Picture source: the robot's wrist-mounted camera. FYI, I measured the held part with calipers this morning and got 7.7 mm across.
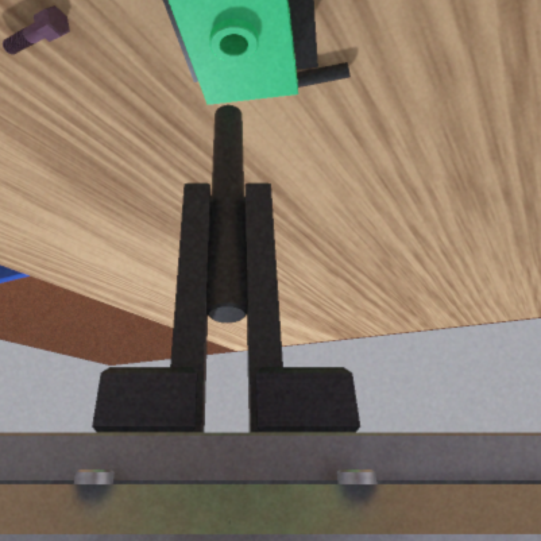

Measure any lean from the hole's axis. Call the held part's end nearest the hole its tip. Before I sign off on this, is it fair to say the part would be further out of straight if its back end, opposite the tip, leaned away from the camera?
No
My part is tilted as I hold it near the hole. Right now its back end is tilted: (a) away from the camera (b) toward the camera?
b
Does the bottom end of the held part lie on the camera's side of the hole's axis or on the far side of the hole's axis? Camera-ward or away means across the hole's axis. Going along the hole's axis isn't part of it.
Far side
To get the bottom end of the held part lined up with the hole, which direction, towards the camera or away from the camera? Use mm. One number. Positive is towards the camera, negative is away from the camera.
1
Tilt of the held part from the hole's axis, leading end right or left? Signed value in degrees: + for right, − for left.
-1
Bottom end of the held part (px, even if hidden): (228, 114)
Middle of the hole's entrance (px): (233, 45)
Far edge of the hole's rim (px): (233, 55)
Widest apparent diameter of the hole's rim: 28 px
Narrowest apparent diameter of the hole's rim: 21 px
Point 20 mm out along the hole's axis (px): (233, 94)
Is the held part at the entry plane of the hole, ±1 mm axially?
No
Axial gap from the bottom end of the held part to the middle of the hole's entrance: 26 mm
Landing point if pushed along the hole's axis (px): (229, 48)
